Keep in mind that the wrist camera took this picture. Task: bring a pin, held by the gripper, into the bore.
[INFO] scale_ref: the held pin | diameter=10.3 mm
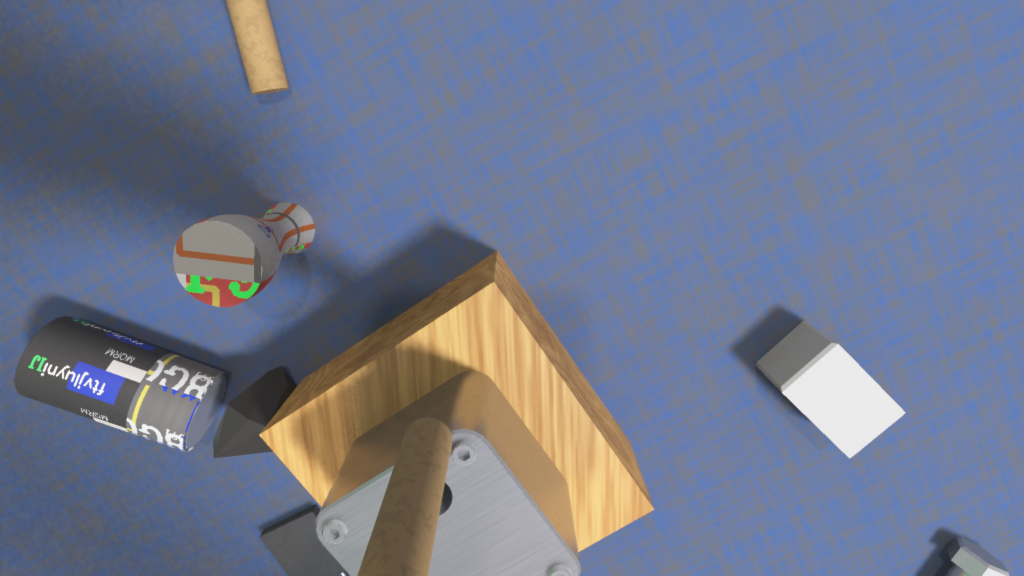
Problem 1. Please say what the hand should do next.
Shift the pin 2.9 mm right and 14.0 mm away from the camera. Then slide it straight in.
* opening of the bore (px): (428, 496)
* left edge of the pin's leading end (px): (404, 434)
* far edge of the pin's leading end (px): (423, 459)
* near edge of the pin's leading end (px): (433, 418)
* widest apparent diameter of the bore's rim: 48 px
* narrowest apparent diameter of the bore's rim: 41 px
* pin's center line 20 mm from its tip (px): (414, 493)
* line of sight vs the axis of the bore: 34.8°

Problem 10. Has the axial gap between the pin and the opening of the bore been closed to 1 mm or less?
yes
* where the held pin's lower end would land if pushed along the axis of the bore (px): (428, 438)
